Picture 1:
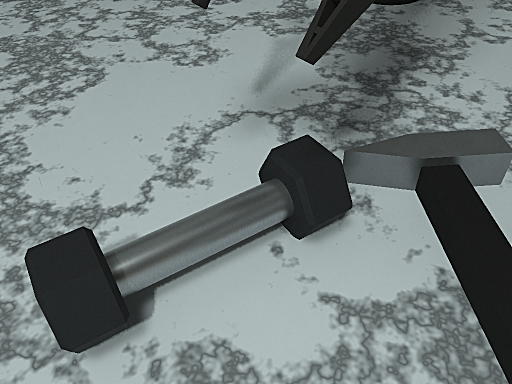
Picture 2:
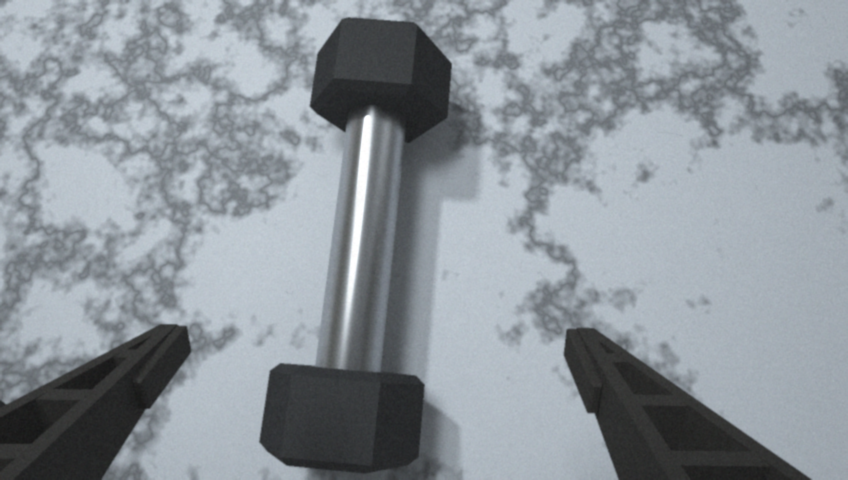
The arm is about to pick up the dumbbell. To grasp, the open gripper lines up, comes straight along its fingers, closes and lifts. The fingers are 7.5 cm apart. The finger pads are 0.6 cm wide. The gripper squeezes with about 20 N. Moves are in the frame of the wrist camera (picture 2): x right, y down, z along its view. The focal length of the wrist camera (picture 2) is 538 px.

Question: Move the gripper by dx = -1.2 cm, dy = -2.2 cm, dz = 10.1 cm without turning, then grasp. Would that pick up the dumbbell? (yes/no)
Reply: yes

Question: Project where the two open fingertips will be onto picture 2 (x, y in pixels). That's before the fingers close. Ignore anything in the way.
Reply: (273, 234) and (466, 236)

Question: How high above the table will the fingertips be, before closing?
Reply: 2.5 cm
